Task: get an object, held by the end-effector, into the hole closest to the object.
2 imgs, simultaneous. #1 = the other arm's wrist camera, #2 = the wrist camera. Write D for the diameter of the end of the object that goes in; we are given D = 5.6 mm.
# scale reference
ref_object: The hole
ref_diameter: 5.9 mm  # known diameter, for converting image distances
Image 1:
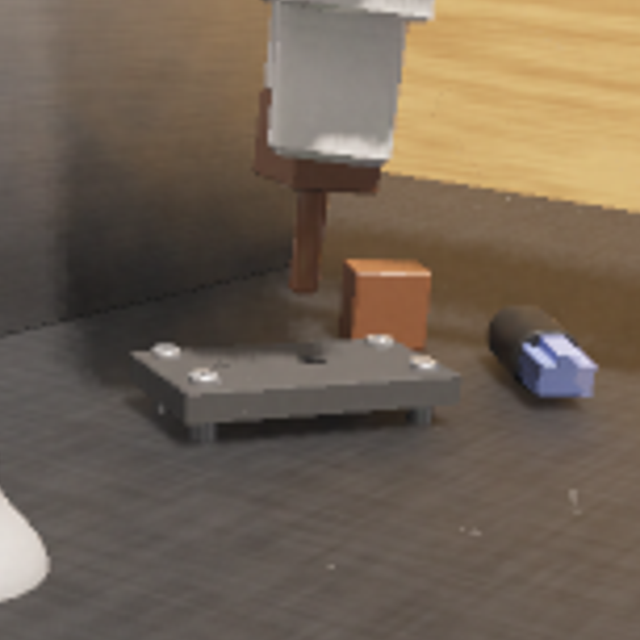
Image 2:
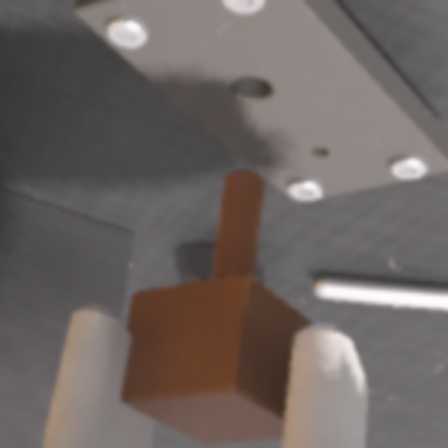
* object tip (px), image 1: (302,293)
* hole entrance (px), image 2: (252,89)
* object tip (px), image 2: (245,176)
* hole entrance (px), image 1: (311,359)
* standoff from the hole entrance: 13 mm
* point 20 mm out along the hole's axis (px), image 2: (236,216)
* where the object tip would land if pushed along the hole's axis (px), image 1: (299,358)

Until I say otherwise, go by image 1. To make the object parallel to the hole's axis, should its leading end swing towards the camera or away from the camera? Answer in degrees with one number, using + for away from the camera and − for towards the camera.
0.1

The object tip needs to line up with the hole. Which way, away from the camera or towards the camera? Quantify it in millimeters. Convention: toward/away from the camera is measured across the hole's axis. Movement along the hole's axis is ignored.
0 mm
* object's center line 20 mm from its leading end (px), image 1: (314,183)
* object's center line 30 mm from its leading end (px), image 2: (221,383)
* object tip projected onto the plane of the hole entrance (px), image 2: (255,98)
